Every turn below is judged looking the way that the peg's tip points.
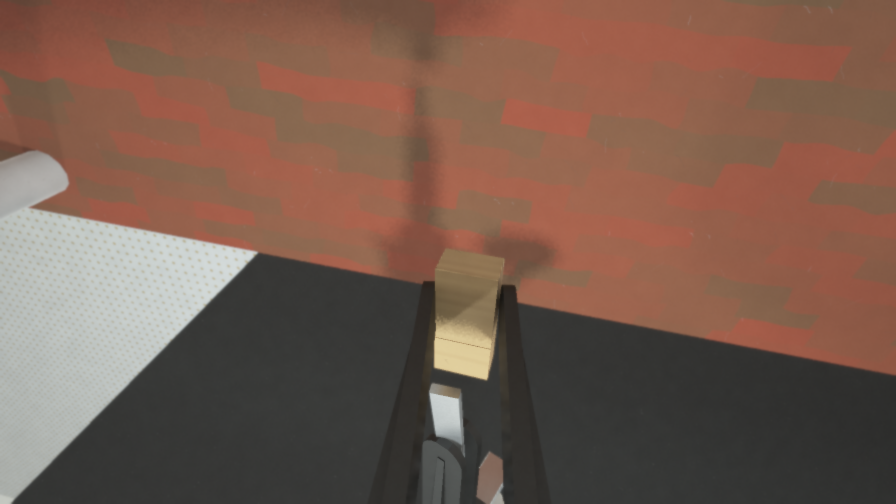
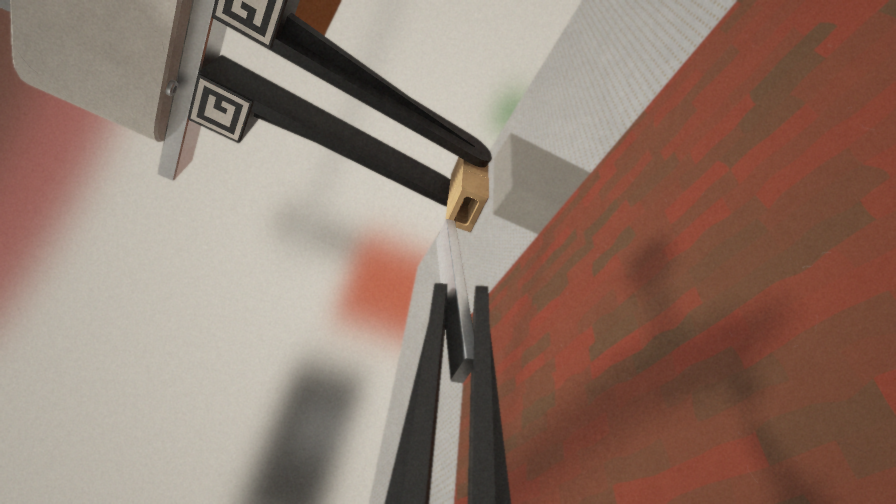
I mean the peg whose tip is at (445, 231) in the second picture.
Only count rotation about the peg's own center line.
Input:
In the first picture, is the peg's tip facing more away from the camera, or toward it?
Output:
toward
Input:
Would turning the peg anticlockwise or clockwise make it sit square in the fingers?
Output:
anticlockwise
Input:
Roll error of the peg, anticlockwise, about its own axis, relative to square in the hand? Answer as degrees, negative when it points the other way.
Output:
-20
